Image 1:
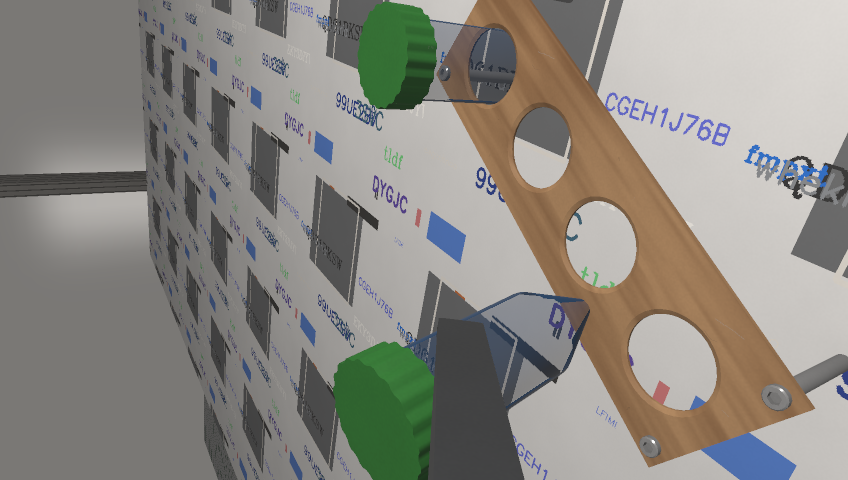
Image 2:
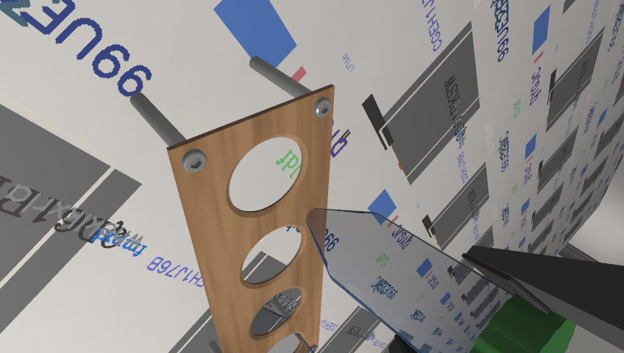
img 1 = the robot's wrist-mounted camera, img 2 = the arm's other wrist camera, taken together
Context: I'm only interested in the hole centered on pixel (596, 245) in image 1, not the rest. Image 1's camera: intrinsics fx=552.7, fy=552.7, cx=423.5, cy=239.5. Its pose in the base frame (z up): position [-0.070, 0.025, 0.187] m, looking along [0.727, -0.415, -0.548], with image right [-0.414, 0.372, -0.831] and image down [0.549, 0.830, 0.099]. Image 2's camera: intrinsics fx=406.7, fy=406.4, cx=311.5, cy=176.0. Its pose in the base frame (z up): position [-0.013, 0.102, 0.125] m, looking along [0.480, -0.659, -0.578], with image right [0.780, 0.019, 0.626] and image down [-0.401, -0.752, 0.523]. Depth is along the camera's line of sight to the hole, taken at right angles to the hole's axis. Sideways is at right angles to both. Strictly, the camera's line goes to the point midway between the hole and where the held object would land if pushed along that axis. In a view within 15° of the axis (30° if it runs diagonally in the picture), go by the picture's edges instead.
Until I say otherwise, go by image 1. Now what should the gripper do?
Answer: Tilt the gripped object's tail end 10 degrees up in the image and 4 degrees away from the camera, pivoting on its leading end. Shift the gripped object 19.7 mm up in the image and 10.9 mm toward the camera. Then slide it straight in.
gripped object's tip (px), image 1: [580, 308]
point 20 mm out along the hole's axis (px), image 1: [554, 251]
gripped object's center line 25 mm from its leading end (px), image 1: [535, 334]
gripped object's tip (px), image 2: [312, 216]
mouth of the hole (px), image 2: [274, 257]
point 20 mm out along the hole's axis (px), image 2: [305, 291]
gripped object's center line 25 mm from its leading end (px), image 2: [357, 247]
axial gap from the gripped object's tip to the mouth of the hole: 2.3 mm
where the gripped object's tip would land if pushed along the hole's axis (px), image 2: [309, 212]
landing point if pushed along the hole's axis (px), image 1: [585, 307]
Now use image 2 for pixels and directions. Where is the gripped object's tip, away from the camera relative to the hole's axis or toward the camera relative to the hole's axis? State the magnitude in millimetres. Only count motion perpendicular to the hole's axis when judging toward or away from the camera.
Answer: 5.2 mm toward
